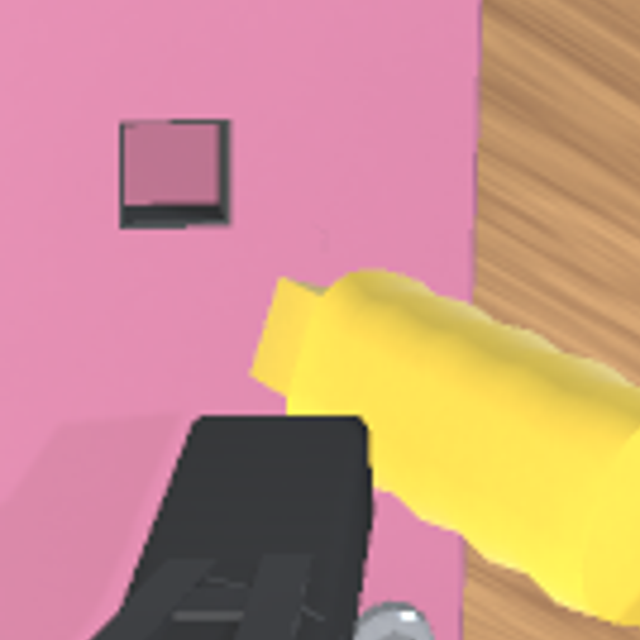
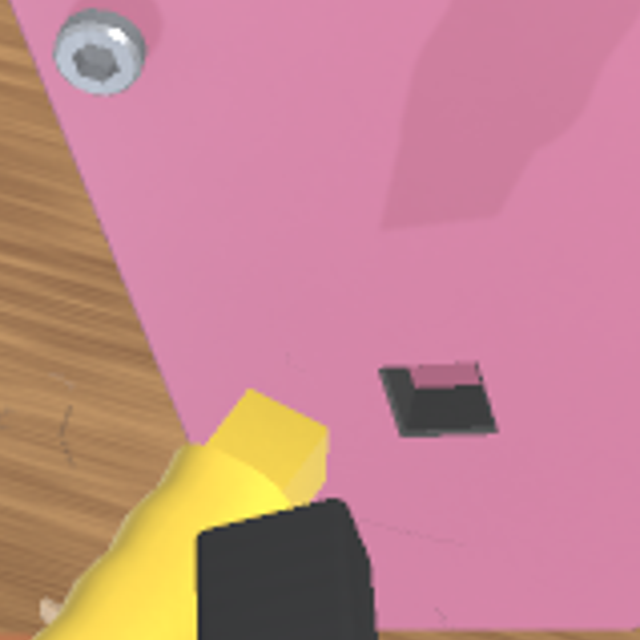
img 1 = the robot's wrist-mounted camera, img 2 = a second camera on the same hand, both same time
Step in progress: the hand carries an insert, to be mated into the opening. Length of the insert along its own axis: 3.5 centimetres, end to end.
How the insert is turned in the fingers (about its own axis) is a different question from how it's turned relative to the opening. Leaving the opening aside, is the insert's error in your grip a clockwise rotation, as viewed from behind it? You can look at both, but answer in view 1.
Yes
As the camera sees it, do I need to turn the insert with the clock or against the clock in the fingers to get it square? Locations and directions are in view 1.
against
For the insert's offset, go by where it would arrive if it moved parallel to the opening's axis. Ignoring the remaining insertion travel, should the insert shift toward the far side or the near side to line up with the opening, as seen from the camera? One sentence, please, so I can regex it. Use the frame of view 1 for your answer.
It should shift toward the near side.
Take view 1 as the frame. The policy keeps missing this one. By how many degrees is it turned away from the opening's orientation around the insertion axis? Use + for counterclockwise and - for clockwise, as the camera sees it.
-20°
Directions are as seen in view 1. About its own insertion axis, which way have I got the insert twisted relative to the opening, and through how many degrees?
Clockwise, through 20 degrees.
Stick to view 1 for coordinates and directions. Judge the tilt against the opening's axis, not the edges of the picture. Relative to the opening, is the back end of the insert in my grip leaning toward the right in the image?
Yes
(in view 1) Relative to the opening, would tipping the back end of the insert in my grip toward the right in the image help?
No
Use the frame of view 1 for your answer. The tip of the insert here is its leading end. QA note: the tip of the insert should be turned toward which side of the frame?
Right
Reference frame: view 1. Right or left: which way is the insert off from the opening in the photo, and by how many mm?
Right, 3.6 mm
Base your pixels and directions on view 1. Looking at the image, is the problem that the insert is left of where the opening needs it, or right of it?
It's right of it.
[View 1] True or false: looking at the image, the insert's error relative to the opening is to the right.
True
